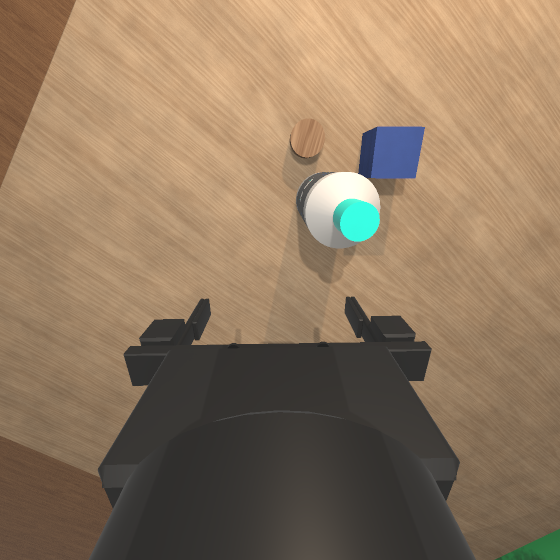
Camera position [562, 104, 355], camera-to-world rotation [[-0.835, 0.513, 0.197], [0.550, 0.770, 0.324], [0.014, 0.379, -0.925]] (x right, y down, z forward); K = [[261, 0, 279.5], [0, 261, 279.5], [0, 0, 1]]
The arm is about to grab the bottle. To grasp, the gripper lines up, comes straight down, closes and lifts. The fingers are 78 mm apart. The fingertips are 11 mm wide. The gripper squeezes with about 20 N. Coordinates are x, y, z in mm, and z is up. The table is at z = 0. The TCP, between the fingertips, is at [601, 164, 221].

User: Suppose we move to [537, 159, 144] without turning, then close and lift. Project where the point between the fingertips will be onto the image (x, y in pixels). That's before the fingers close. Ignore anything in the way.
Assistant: [340, 215]

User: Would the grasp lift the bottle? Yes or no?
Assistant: Yes

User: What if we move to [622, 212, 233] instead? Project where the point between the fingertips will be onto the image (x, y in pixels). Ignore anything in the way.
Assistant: [292, 389]

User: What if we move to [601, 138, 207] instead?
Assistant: [253, 261]

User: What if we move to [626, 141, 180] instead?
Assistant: [230, 272]

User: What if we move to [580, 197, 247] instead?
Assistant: [346, 356]
